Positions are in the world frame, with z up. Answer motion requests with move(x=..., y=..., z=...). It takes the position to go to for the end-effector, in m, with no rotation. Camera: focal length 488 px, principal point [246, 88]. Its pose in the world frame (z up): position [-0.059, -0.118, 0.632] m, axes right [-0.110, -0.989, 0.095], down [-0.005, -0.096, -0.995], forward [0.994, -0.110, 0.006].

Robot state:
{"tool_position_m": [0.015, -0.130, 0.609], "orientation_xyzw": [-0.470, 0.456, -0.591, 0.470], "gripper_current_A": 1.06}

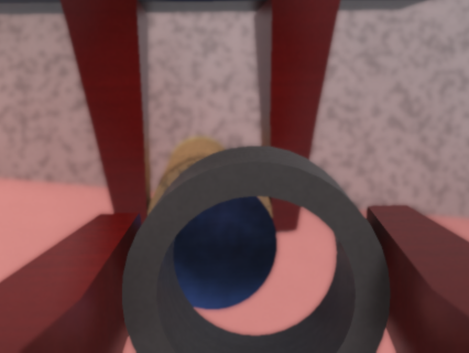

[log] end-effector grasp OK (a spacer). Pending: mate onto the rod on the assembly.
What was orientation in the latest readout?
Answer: [-0.470, 0.456, -0.591, 0.470]

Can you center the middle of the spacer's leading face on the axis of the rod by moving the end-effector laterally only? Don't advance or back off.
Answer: move(x=0.015, y=-0.125, z=0.607)
